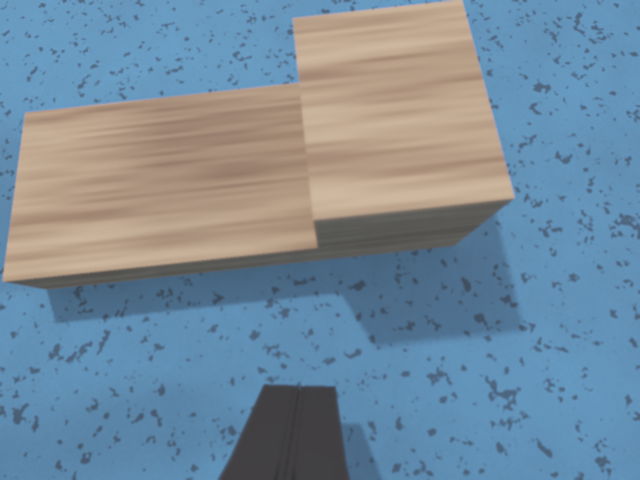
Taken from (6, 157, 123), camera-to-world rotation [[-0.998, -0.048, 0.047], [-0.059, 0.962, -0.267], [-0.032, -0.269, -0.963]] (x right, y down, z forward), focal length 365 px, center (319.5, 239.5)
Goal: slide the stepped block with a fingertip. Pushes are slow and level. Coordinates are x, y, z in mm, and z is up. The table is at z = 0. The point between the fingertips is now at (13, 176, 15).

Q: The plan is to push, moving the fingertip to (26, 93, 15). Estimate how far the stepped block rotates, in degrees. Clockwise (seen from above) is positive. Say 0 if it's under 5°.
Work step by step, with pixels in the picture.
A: The push goes from (299, 412) to (281, 137).
In the picture, it goes mostly up.
The center of mass is at (282, 164).
The push's line passes through the center of mass.
Pushing up, through the center of mass, slides it with almost no turn.
Answer: 0

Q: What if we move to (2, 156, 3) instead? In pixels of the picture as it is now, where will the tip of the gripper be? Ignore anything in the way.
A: (345, 337)

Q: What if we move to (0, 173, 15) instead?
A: (349, 405)

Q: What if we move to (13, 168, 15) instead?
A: (301, 382)
